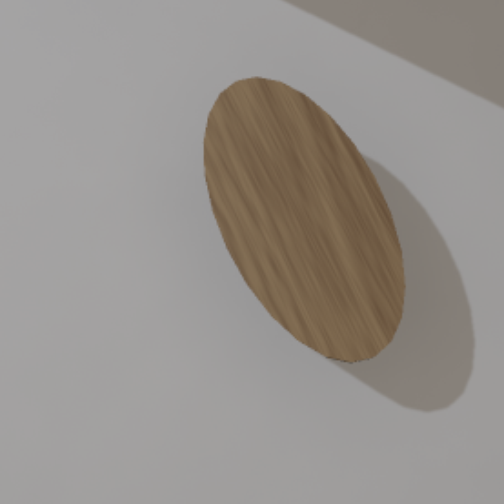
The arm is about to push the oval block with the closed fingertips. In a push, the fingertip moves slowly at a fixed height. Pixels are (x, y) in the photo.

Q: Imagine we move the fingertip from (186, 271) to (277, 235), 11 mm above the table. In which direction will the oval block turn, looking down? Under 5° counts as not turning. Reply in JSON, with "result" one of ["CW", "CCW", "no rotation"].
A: {"result": "no rotation"}
